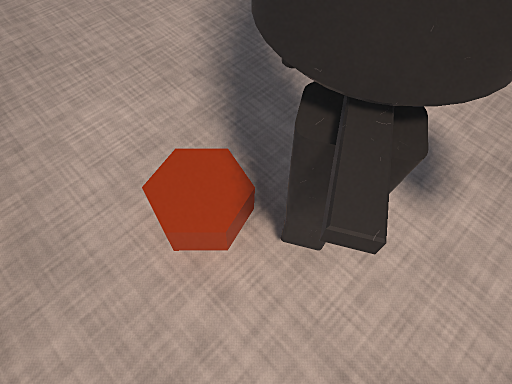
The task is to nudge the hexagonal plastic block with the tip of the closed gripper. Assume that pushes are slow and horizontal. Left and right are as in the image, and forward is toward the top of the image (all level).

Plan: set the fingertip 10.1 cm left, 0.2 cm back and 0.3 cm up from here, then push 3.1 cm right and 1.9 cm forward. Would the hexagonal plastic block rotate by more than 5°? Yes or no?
Yes
